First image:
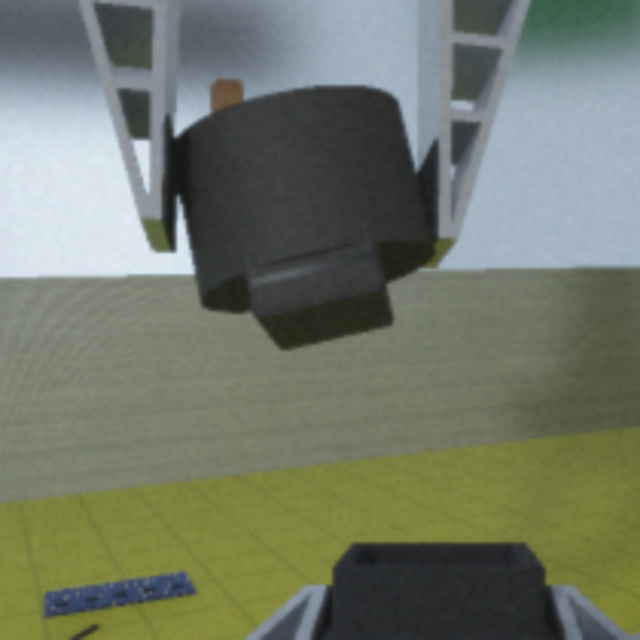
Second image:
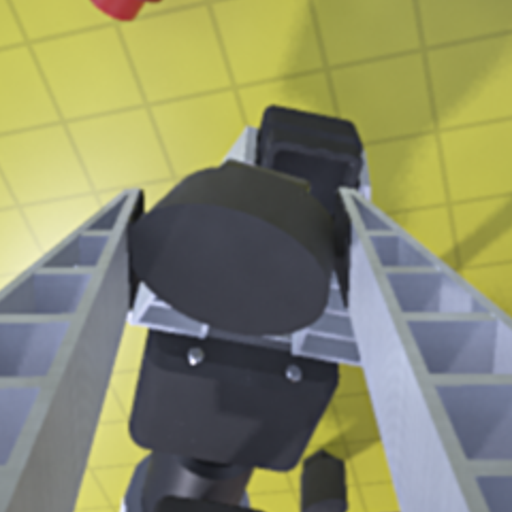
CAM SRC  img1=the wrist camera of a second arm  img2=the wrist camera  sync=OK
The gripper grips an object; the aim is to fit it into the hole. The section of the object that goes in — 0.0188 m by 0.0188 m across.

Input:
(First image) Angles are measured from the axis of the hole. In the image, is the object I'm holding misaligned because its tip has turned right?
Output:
Yes

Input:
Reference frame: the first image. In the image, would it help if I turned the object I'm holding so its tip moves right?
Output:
No

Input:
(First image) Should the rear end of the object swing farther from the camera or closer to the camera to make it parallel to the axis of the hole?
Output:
Closer

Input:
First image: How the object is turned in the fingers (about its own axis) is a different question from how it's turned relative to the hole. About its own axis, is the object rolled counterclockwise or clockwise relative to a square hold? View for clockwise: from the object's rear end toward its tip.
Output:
Clockwise

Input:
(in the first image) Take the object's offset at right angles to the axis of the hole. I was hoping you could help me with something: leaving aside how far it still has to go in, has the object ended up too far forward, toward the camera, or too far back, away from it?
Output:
back

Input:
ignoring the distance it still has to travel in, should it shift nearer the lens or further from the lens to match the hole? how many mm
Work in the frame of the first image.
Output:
nearer the lens, 11.6 mm

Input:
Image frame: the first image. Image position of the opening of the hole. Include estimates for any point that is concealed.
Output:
x=438, y=552

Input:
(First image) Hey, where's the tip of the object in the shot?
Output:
x=329, y=322

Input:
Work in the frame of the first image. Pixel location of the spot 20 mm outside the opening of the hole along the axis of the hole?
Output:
x=438, y=403

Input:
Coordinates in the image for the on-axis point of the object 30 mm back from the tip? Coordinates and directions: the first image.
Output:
x=287, y=137

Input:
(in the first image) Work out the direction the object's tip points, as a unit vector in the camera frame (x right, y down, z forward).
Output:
[0.23, 0.96, -0.17]

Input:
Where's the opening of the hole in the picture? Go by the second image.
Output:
x=306, y=191

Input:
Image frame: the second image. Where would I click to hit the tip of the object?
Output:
x=259, y=208

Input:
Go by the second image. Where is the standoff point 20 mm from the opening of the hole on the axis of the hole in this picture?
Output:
x=313, y=232

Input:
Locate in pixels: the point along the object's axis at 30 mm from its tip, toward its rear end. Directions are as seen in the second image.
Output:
x=226, y=267

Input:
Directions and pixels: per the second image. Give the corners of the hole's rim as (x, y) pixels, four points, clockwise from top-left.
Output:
x=277, y=148, x=355, y=164, x=334, y=232, x=259, y=217

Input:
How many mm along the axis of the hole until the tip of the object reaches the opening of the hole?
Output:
32.2 mm

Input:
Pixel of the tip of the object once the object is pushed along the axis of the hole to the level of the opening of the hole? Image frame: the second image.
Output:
x=258, y=145

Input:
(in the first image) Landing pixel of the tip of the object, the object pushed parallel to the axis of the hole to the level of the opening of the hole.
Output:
x=329, y=543
